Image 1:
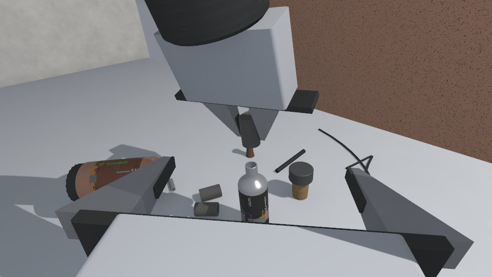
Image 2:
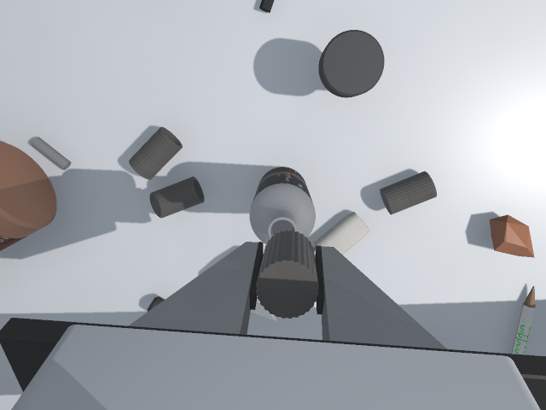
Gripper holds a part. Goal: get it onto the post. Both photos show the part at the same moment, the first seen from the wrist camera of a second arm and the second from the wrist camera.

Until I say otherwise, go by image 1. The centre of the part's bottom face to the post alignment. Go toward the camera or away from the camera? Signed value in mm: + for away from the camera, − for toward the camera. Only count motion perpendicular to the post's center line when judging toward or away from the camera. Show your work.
Image 1: leading end at (251, 143), post at (251, 164)
Image 2: leading end at (289, 254), post at (282, 231)
Let g be the gap along the axis, d the offset away from image 1's camera, and s the offset to the right in image 1
s ≈ 1.8 mm
In image 1 it looks 20.3 mm out along the axis: 0.81 g + 0.59 d = 20.3
In image 2 it looks 8.0 mm out along the axis: 0.28 g - 0.86 d - 0.42 s = 8.0
Solving: g = 26.3 mm, d = -1.6 mm
Answer: 1.6
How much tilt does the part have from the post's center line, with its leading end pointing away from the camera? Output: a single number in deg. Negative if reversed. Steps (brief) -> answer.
If it were straight, the part would be seen about 59° from end-on
It's seen about 59° from end-on
Its rear end leans 59 - 59 = 0°
Answer: 0
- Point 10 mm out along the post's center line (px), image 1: (250, 156)
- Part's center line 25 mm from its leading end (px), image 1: (248, 120)
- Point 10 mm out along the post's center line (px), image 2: (282, 238)
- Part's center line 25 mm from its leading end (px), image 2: (287, 283)
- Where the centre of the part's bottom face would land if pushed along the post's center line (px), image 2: (288, 232)
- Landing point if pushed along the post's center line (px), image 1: (252, 165)
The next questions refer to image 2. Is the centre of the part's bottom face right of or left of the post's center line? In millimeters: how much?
Right, 2.3 mm
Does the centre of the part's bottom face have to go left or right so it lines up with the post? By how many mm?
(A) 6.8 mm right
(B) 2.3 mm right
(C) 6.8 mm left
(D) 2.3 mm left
D
